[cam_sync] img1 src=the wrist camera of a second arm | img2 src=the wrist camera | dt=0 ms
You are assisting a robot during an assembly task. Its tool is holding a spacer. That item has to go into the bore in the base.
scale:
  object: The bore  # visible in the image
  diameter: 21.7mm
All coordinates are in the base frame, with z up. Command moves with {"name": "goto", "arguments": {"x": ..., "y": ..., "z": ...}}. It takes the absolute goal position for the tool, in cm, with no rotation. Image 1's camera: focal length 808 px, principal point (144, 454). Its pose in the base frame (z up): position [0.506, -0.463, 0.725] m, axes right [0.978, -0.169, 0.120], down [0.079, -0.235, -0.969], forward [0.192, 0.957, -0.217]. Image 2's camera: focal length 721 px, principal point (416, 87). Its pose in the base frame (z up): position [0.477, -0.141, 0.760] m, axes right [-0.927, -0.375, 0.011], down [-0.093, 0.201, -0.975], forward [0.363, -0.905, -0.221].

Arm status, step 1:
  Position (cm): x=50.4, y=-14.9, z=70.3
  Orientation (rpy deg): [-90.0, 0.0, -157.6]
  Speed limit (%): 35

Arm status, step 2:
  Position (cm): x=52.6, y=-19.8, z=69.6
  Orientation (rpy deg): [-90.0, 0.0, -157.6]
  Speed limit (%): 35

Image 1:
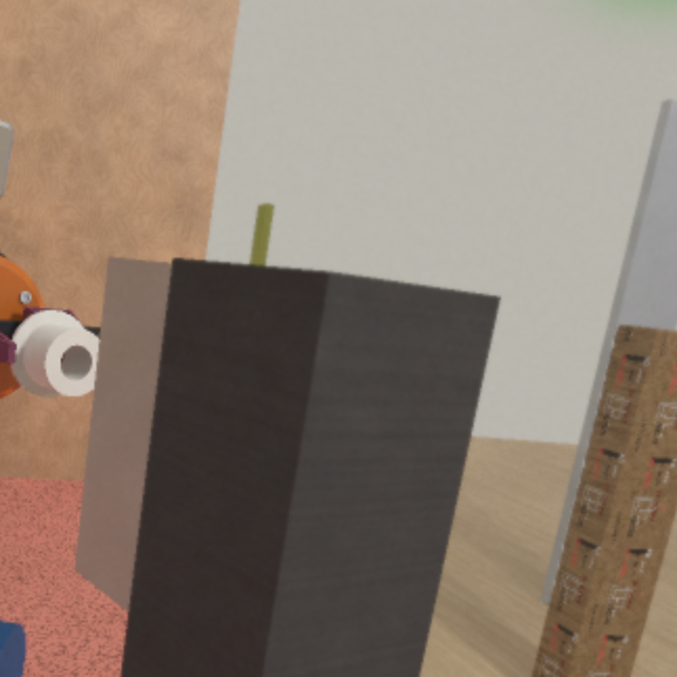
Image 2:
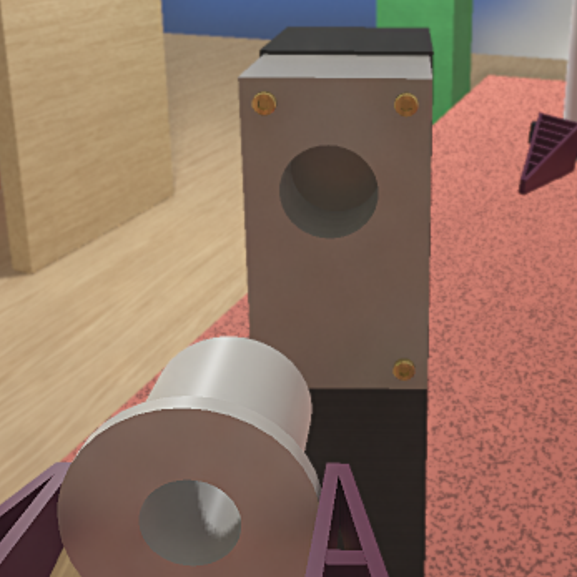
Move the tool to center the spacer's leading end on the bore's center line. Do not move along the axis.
{"name": "goto", "arguments": {"x": 52.0, "y": -20.0, "z": 70.3}}

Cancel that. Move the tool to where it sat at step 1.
{"name": "goto", "arguments": {"x": 50.4, "y": -14.9, "z": 70.3}}

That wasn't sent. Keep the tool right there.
{"name": "goto", "arguments": {"x": 52.6, "y": -19.8, "z": 69.6}}

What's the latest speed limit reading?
35%
